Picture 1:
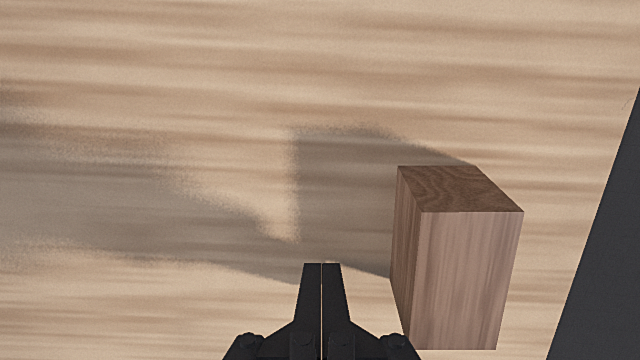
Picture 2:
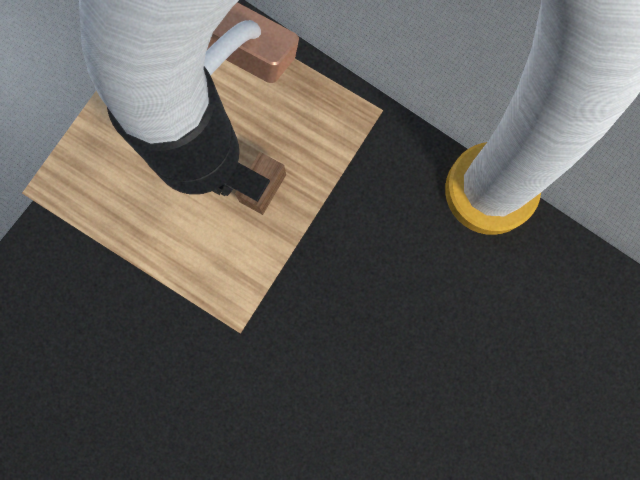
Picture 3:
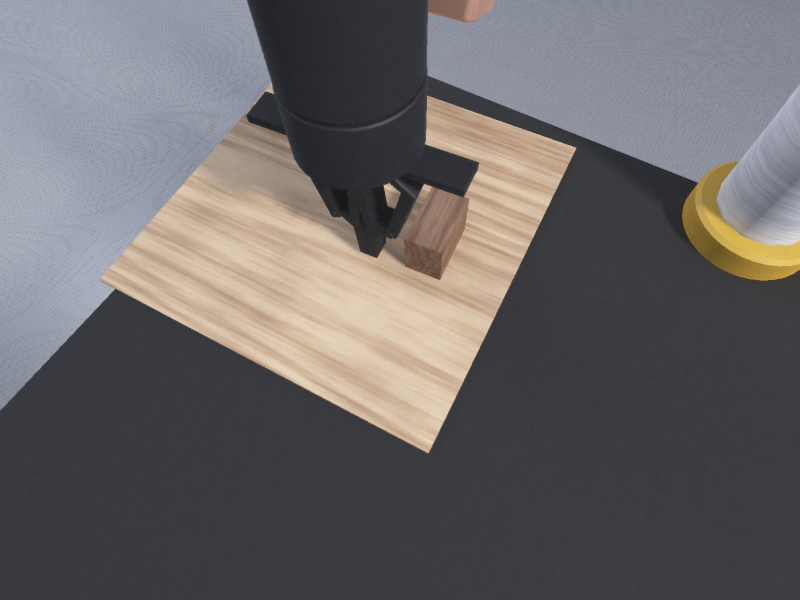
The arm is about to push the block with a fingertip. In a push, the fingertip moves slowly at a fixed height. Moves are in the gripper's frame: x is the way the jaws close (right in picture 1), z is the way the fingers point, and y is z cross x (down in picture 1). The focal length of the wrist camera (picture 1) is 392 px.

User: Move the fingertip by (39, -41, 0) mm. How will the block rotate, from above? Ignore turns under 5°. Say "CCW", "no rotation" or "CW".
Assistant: CW
